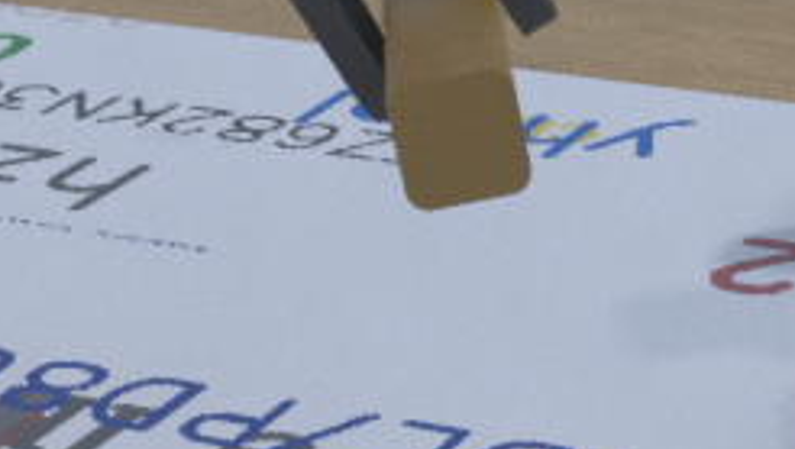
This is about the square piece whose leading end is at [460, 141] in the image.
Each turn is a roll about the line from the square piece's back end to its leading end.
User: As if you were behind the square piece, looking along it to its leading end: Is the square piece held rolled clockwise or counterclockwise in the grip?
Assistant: Counterclockwise
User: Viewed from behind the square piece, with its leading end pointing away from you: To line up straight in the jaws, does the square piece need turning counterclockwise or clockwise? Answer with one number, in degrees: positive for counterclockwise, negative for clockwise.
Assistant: -20
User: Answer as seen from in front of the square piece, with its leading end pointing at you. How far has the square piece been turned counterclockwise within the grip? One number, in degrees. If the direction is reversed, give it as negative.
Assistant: -20
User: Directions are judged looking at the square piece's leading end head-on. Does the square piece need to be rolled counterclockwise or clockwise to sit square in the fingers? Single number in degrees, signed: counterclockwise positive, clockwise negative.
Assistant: +20
